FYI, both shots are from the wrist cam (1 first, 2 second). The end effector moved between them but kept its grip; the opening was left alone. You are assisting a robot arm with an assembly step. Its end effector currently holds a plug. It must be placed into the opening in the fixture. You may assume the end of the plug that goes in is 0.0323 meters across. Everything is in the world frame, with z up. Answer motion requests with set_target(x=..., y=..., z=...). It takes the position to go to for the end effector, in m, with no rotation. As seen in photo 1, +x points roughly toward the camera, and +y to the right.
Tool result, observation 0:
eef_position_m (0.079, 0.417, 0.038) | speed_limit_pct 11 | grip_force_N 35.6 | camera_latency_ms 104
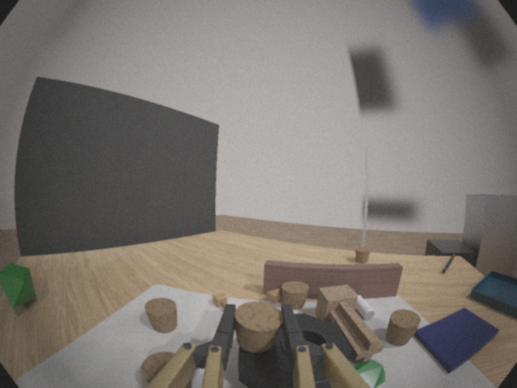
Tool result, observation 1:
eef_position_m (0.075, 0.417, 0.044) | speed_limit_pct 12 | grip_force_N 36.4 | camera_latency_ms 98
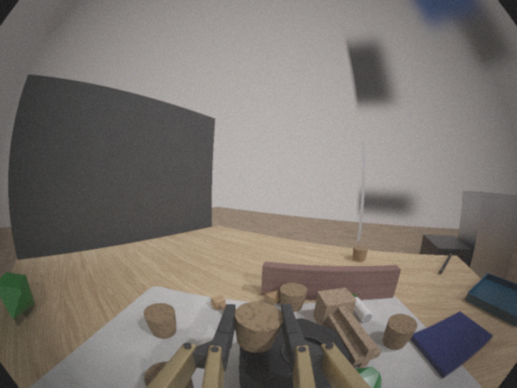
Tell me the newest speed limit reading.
12%
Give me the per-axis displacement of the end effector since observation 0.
(-0.004, 0.000, 0.006)
